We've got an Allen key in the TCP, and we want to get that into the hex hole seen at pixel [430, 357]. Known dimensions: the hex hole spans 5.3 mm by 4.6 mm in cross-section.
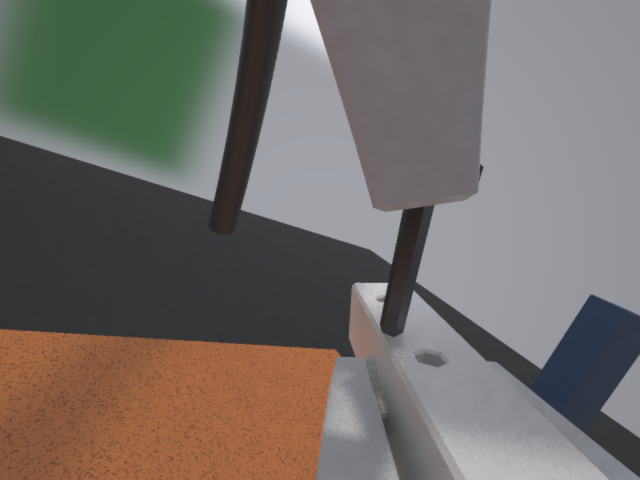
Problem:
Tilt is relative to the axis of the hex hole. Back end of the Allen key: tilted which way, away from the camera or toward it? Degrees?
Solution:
Toward the camera, 15.0°
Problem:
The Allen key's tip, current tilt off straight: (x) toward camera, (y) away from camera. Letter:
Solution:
y
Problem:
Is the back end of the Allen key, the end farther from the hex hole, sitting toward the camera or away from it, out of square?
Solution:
Toward the camera
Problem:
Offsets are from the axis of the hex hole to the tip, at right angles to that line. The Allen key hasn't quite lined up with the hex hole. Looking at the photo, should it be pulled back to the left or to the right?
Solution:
It should be pulled back to the right.
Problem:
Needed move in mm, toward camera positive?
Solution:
7 mm
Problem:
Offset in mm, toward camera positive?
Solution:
-7 mm
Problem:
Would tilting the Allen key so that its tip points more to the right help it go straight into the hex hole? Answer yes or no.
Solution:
yes
